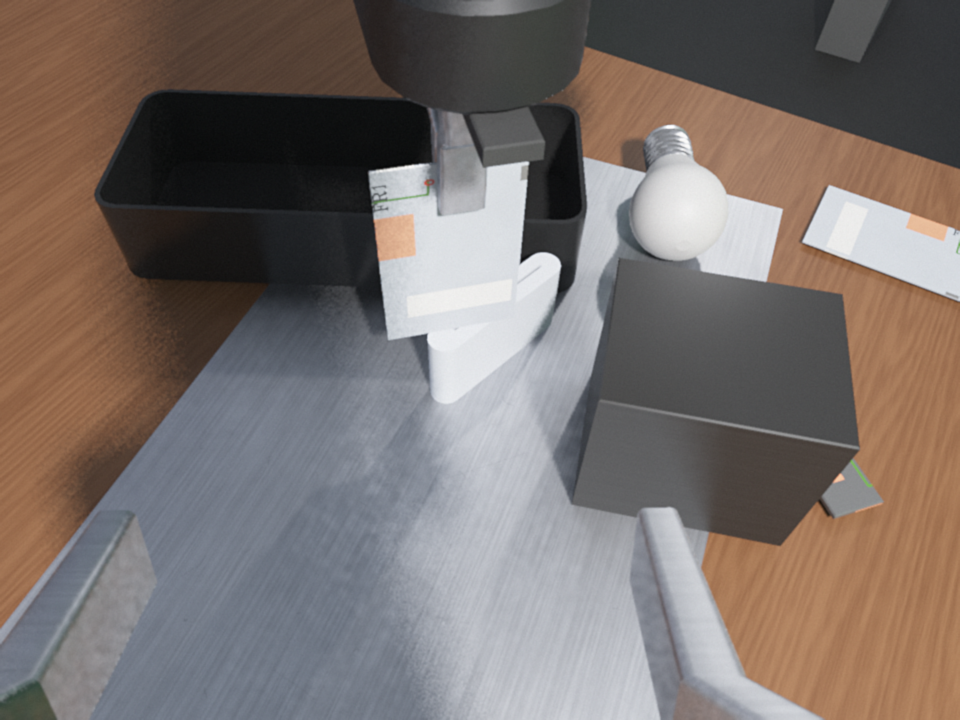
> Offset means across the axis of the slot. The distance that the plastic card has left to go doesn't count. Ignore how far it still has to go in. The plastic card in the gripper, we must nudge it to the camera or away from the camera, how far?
Away from the camera, 18.8 mm.
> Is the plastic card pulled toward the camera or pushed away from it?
pulled
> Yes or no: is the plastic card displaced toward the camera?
Yes
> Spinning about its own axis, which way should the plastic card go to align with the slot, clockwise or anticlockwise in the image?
It should go anticlockwise.
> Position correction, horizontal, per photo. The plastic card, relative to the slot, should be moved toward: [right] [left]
Right
